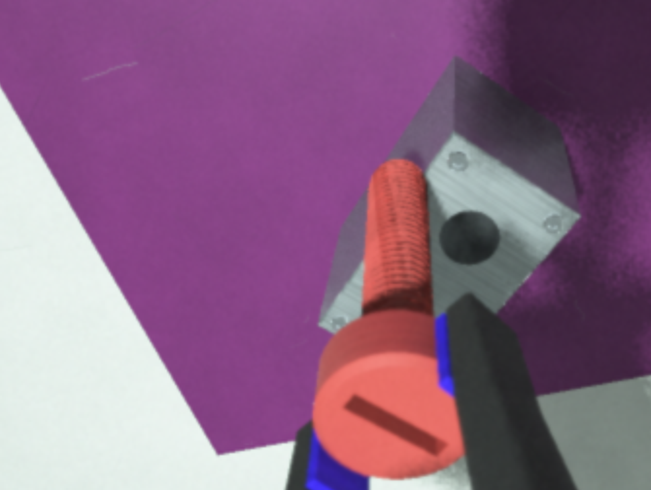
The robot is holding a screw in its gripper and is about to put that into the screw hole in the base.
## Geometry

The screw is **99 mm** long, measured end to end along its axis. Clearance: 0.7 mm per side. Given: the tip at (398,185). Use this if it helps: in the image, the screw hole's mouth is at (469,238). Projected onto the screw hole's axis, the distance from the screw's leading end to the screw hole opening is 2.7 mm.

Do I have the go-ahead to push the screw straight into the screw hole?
No. Swing the screw's back end 3° to the left, pivoting on its tip. Shift the screw 0.0206 m to the right and 0.0162 m away from the viewer. Then slide it straight in.

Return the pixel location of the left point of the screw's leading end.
(371,185)

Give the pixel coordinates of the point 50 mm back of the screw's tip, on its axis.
(397,283)

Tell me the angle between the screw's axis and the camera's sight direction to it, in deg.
25°

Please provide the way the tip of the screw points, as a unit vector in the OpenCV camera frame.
[0.00, -0.65, 0.76]

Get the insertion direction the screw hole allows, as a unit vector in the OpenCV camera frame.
[0.06, -0.64, 0.76]

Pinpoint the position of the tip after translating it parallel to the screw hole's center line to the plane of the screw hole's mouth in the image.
(399,181)

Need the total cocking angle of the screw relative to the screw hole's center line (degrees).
3°
